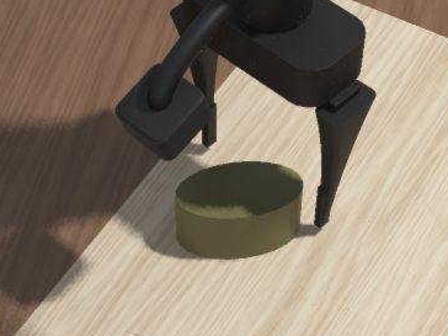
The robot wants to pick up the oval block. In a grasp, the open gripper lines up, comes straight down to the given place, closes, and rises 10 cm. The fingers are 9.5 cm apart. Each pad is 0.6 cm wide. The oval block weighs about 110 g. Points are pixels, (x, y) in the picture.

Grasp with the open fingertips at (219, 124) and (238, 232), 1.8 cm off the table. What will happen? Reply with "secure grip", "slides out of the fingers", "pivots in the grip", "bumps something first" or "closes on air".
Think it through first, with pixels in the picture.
Way in: a finger hits the oval block at (247, 215).
Answer: bumps something first
